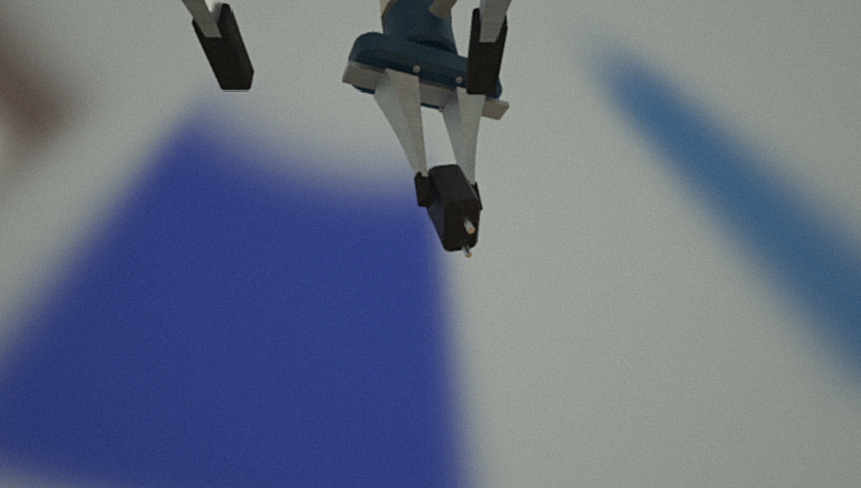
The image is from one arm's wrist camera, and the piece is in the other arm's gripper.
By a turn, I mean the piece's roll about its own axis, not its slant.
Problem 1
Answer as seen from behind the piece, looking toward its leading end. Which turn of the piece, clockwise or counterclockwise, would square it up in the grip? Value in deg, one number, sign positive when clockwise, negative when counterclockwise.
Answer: -19
